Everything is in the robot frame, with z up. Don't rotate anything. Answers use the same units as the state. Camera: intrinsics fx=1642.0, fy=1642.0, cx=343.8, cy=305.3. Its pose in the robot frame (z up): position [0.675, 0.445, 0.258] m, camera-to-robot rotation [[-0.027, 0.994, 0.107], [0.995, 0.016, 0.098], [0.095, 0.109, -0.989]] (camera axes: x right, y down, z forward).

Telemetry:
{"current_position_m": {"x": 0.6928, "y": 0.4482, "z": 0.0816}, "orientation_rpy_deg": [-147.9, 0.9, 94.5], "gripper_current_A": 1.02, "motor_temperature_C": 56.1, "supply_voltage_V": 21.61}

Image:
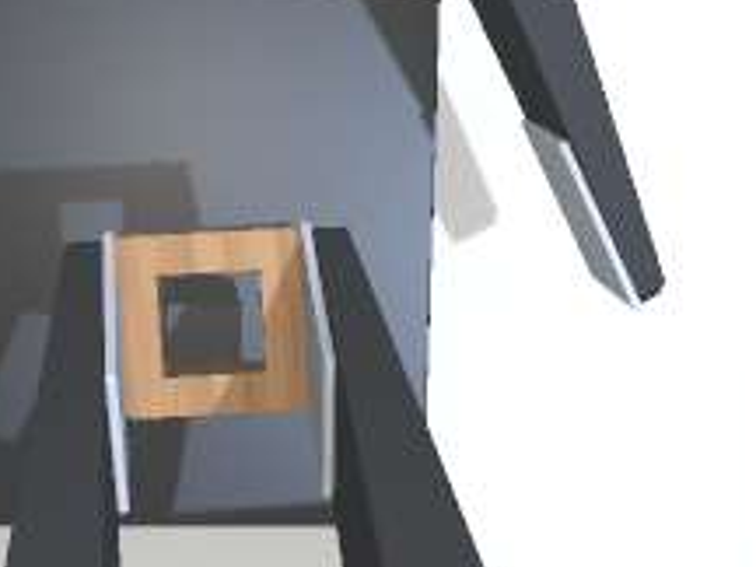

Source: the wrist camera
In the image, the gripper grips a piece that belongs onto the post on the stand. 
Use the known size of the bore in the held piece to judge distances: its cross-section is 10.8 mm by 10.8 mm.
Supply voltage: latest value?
21.61 V
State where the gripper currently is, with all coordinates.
{"x": 0.6928, "y": 0.4482, "z": 0.0816}
